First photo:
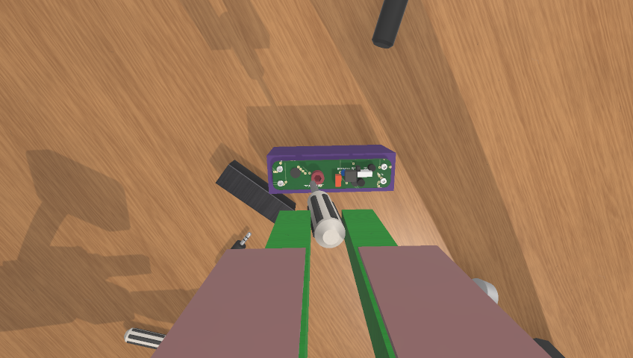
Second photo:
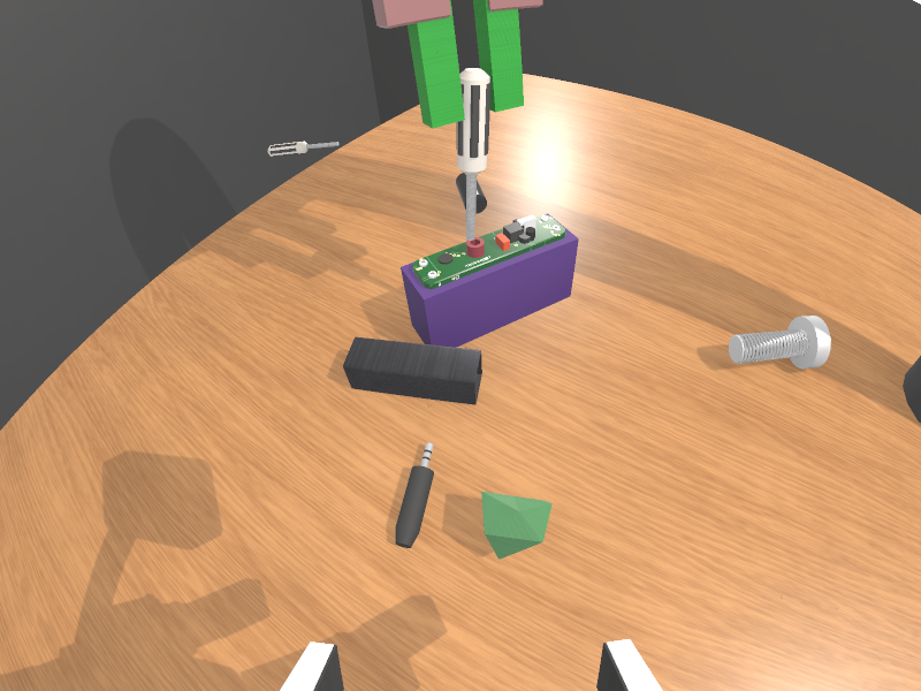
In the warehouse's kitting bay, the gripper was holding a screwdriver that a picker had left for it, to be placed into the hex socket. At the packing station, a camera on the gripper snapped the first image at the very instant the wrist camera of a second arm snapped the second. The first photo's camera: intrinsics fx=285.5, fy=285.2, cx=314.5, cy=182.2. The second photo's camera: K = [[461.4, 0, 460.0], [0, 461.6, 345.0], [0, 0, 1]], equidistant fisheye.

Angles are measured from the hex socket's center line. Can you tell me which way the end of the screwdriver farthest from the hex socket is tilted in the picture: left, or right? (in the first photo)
Right
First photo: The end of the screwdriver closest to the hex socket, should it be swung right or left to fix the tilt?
It should be swung right.
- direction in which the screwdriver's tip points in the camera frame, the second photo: [-0.01, 0.68, 0.74]
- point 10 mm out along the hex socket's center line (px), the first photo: (318, 182)
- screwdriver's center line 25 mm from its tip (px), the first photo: (316, 194)
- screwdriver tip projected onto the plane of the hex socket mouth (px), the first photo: (312, 181)
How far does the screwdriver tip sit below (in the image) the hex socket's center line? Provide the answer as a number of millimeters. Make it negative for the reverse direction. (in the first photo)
2.1
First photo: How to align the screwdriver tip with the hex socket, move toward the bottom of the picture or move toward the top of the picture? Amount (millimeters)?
2.1 mm up
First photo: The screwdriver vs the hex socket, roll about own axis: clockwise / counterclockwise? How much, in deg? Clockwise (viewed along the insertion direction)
Unclear from this view: somewhere between 25° clockwise and 11° counterclockwise. A closer look or another angle would help.
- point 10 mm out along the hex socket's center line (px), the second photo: (474, 225)
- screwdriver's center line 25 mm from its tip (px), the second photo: (471, 193)
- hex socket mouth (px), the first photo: (317, 178)
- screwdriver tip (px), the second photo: (470, 238)
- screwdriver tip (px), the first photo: (312, 183)
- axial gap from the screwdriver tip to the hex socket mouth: 4.9 mm
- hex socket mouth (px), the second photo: (475, 242)
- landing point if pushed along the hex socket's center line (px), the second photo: (470, 246)
